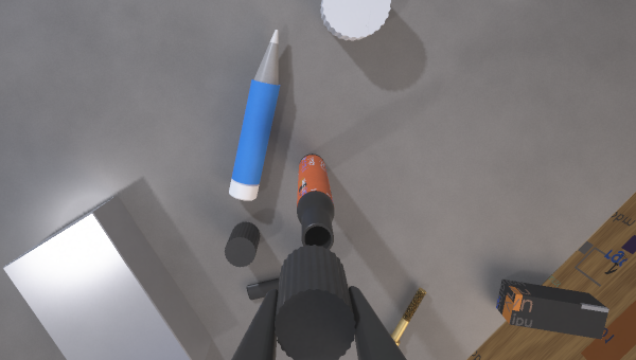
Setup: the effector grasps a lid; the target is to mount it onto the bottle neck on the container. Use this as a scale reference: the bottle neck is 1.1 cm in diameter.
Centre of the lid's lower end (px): x=312, y=276
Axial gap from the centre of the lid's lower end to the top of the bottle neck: 35 mm
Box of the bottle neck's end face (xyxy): [301, 223, 334, 254]
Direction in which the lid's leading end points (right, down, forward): [0.02, -0.09, 1.00]
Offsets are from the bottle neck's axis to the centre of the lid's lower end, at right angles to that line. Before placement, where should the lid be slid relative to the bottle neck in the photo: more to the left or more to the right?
It should be slid more to the right.
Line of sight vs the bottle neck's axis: 21.4°
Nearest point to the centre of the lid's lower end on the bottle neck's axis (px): x=321, y=288
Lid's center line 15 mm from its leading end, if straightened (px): x=313, y=305
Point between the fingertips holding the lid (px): x=313, y=294
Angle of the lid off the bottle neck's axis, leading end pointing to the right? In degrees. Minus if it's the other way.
-0.3
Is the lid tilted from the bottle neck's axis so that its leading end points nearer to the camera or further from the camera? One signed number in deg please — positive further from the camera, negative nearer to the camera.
0.7
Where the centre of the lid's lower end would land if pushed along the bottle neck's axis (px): x=310, y=229
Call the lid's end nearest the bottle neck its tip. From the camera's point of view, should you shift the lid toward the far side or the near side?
The far side
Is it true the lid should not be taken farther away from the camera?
No
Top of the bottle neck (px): x=317, y=239
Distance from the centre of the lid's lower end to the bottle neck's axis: 4 mm
